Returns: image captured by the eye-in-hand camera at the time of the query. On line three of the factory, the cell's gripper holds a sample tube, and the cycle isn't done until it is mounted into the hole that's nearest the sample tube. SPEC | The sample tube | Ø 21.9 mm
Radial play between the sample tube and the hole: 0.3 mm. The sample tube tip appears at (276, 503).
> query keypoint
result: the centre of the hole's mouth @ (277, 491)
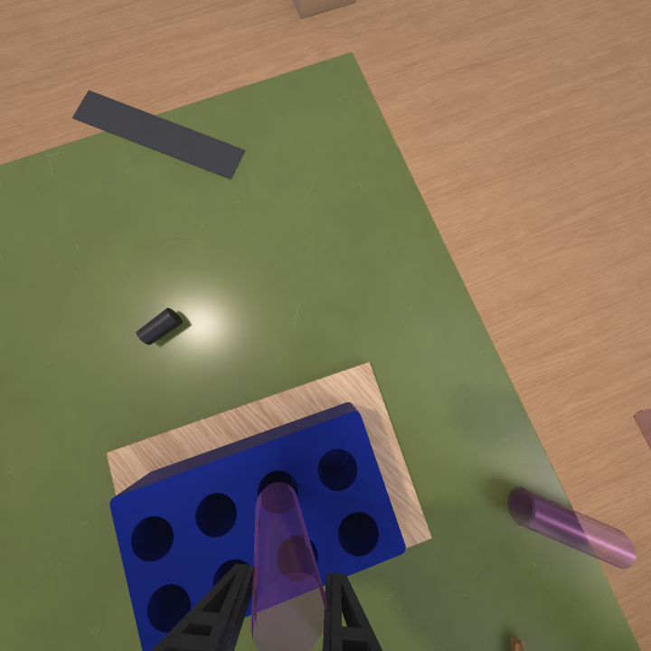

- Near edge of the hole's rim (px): (283, 471)
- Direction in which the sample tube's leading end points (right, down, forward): [-0.23, 0.17, 0.96]
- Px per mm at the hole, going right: 1.8
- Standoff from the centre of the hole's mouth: 4.9 mm
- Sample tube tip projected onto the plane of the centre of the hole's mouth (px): (278, 498)
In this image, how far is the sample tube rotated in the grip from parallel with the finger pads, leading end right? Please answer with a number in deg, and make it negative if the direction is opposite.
-16
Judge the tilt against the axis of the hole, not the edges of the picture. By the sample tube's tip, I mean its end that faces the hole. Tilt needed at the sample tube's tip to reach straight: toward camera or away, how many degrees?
Toward, 6°
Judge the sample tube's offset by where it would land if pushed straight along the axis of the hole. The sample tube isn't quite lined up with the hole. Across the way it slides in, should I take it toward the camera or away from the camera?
toward
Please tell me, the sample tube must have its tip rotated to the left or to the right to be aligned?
To the right.
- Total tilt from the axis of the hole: 12 degrees
